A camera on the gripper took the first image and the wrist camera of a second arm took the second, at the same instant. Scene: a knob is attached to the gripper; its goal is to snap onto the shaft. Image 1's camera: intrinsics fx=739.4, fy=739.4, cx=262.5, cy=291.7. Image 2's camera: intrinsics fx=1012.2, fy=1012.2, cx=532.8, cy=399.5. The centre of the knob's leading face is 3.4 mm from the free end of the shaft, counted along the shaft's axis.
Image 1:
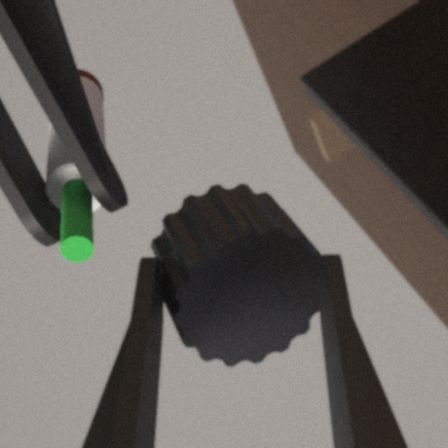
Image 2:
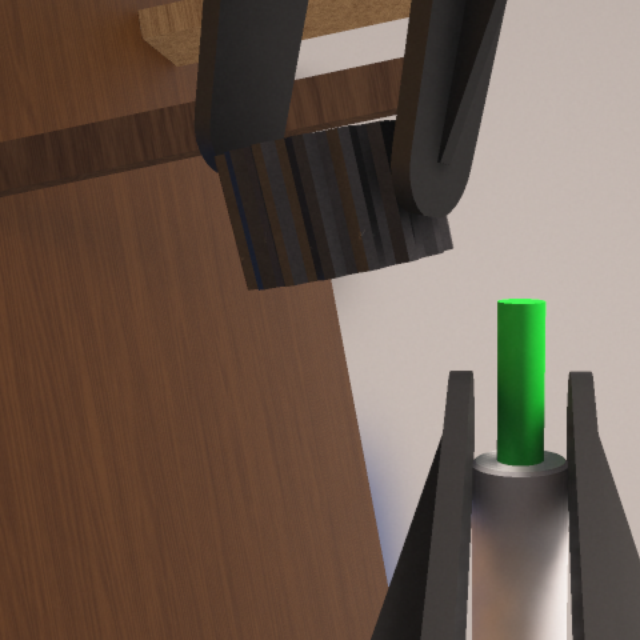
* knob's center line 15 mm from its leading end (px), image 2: [330, 174]
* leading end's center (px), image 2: [352, 267]
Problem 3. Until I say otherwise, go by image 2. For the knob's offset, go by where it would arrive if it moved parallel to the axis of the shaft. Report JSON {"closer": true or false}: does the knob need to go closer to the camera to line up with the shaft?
{"closer": true}
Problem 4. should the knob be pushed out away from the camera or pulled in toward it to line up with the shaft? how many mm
pulled in toward the camera, 18.4 mm
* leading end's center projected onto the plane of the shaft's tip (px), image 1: [219, 242]
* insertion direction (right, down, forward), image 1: [-0.19, -0.63, 0.75]
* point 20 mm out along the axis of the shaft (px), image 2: [522, 162]
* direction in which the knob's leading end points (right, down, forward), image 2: [0.19, 0.96, 0.22]
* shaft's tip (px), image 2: [521, 301]
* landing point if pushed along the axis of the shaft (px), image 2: [352, 289]
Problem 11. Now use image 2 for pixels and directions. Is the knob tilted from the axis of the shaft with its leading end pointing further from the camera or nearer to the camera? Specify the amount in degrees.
0.0°
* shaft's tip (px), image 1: [77, 249]
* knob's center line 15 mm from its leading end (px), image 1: [244, 285]
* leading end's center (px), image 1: [222, 251]
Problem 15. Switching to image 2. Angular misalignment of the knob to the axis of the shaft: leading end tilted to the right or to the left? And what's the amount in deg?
right, 11.4°
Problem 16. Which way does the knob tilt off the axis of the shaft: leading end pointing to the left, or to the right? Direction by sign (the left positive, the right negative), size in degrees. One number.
-11.4
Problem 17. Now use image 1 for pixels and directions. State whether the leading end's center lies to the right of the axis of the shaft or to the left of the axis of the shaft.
right
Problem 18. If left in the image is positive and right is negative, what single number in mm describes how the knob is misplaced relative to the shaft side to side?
-31.7 mm
